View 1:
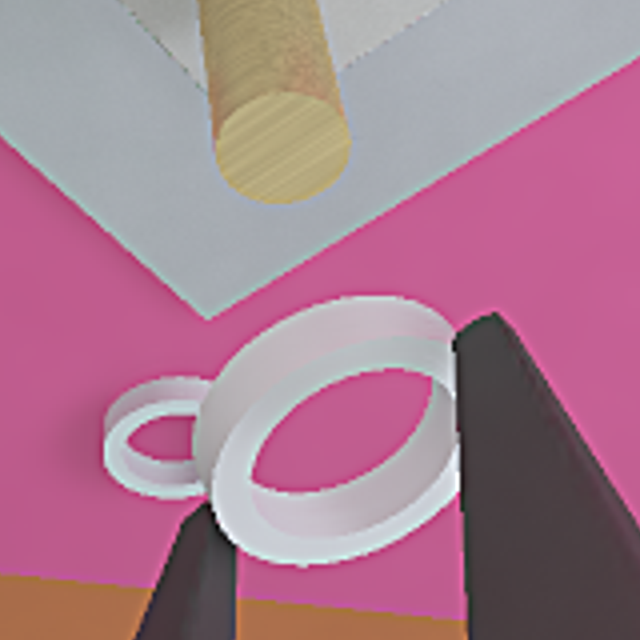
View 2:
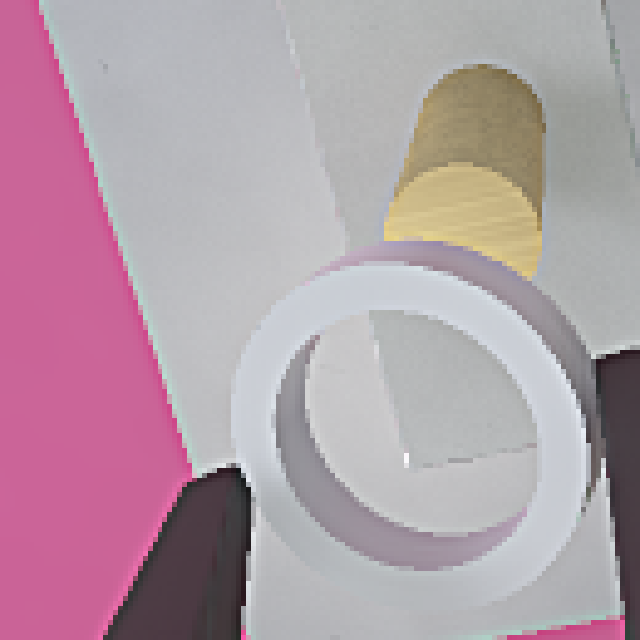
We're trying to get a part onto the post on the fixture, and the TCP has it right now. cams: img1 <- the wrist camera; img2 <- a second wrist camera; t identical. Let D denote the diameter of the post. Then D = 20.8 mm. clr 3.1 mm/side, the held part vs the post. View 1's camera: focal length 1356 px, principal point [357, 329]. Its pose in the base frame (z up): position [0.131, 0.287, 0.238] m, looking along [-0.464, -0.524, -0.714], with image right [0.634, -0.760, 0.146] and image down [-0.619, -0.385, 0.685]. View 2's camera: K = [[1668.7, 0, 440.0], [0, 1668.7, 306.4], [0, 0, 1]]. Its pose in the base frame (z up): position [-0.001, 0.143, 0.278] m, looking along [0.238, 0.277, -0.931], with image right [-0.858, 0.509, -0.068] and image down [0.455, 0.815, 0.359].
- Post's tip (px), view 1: [283, 150]
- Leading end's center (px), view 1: [332, 412]
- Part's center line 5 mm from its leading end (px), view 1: [347, 439]
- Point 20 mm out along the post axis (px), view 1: [298, 233]
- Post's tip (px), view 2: [461, 241]
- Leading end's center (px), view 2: [430, 411]
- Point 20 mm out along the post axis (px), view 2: [452, 295]
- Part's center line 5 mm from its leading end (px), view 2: [414, 430]
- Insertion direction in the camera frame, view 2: [0.07, -0.36, 0.93]
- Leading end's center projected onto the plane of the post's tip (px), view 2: [461, 238]
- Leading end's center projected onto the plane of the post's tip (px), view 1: [285, 152]
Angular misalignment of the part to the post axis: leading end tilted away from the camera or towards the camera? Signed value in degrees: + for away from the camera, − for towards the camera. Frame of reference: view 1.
2
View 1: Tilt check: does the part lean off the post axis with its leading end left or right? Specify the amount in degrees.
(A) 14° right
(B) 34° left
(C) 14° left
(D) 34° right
C
